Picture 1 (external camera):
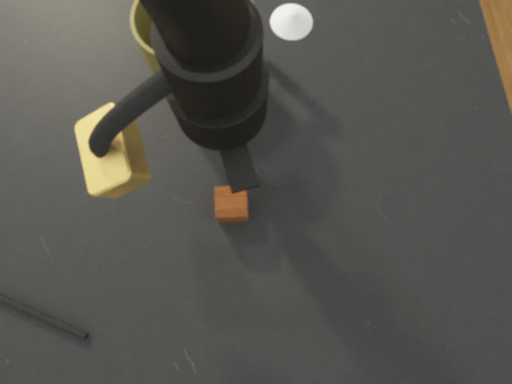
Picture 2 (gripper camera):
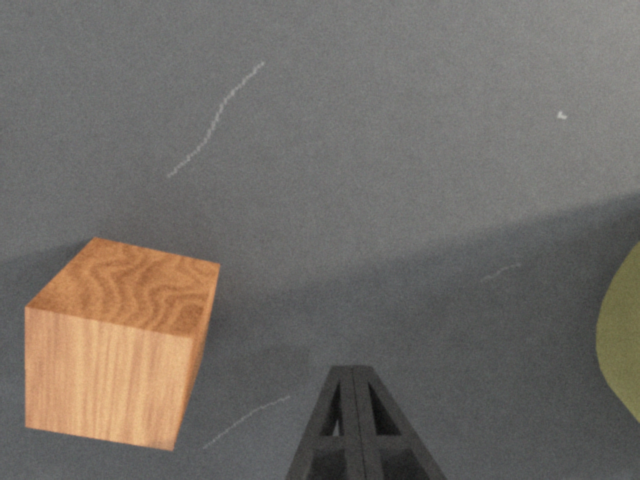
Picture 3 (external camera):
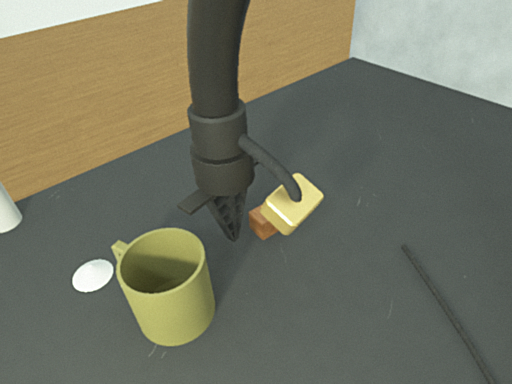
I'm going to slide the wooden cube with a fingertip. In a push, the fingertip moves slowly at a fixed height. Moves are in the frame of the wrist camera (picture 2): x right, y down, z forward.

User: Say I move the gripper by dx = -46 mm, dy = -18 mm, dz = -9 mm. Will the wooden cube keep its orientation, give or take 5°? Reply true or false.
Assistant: false

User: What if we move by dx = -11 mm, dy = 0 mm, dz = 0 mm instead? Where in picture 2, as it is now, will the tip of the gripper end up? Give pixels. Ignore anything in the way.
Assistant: [306, 386]

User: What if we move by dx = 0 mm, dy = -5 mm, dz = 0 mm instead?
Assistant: [350, 363]
